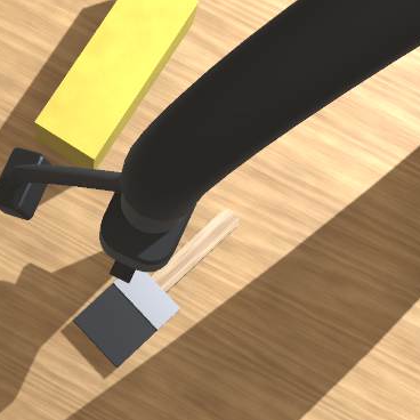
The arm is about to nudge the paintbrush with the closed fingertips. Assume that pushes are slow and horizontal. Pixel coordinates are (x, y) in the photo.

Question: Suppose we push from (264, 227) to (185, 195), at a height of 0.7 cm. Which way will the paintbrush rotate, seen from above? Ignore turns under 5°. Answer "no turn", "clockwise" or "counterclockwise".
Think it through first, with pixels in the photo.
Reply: In the photo, it goes mostly left.
The center of mass is at (150, 292).
The push's line passes above the center of mass.
Pushing left, above the center of mass, turns it counterclockwise.
Answer: counterclockwise
